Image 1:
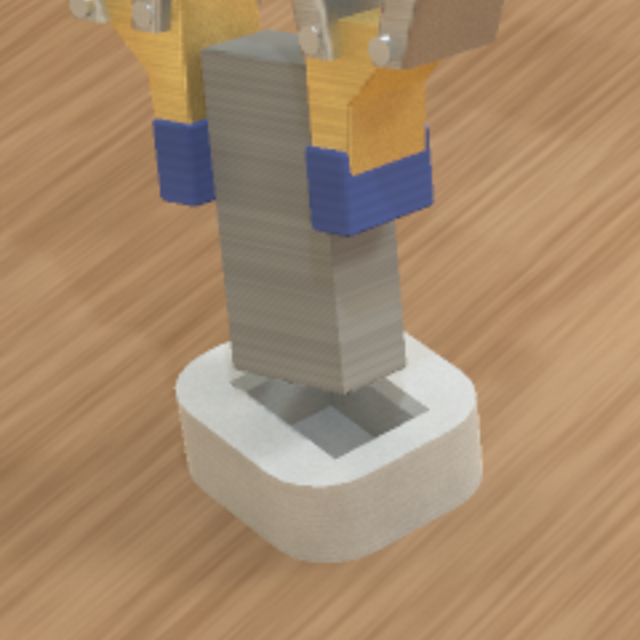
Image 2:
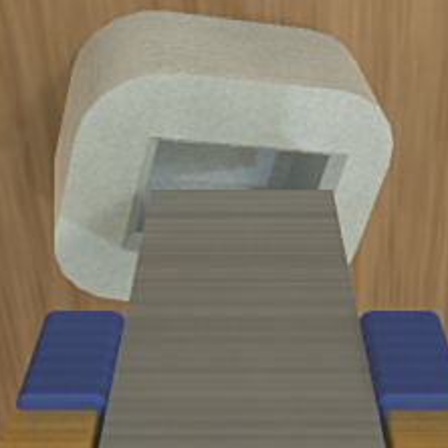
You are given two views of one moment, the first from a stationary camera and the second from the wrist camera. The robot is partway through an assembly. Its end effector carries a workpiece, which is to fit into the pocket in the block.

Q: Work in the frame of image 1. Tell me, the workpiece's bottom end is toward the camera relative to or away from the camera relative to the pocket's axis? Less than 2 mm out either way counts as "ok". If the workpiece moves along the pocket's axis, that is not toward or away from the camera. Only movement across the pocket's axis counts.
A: ok
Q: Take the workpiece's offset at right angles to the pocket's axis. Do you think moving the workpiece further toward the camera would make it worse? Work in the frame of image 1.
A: Yes
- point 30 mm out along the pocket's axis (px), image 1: (310, 257)
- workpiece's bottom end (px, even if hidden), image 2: (242, 239)
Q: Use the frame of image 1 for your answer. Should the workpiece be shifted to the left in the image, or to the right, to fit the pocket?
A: It should be shifted to the right.
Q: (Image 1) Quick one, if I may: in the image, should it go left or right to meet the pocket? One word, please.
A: right
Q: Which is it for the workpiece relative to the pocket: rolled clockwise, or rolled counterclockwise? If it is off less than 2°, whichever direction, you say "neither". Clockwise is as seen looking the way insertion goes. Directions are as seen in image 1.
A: counterclockwise
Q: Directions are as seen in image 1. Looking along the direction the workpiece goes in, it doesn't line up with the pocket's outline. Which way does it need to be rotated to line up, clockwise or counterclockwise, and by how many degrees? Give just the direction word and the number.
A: clockwise 13
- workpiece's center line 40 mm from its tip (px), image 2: (242, 439)
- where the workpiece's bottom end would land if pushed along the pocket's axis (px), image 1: (324, 399)
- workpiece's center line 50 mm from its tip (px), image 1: (294, 92)
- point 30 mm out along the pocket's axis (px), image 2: (277, 365)
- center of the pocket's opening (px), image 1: (328, 396)
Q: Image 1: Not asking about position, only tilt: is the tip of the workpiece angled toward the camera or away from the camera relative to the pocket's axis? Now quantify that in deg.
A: toward, 17°
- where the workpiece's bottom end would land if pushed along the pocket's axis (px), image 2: (234, 208)
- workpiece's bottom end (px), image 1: (320, 369)
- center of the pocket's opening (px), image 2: (234, 202)
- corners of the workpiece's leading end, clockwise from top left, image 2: (155, 190), (328, 190), (326, 286), (157, 286)
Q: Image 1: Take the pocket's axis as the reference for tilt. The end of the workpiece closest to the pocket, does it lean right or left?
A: It leans left.
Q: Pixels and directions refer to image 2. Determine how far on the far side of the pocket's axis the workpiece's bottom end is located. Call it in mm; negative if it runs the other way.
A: 1.2
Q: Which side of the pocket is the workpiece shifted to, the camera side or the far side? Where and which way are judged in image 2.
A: The far side, 1.2 mm.
